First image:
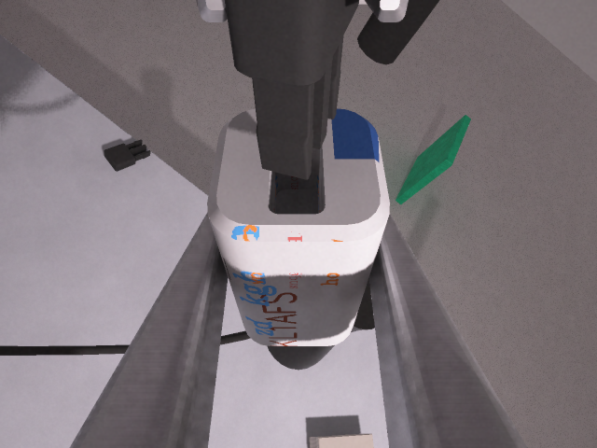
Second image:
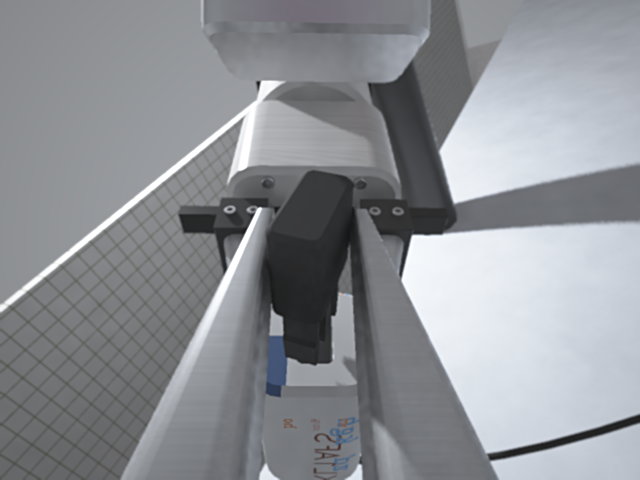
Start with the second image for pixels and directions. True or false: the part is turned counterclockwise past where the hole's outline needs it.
False
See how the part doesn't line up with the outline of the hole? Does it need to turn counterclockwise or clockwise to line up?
counterclockwise
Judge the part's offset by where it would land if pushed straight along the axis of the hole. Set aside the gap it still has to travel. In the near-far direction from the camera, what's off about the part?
It's too near the camera.
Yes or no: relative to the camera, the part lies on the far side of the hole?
No
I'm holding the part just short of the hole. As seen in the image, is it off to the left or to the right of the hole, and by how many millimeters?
To the left, 1 mm
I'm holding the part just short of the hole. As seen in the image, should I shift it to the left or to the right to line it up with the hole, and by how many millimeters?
To the right, 1 mm
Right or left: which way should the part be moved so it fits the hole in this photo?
right
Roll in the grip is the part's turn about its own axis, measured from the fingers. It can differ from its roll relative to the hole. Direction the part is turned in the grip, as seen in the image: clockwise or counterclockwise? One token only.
clockwise
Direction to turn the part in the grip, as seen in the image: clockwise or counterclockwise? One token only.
counterclockwise
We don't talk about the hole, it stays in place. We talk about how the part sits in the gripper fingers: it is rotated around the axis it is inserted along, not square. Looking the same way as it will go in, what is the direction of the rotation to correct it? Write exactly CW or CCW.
CCW
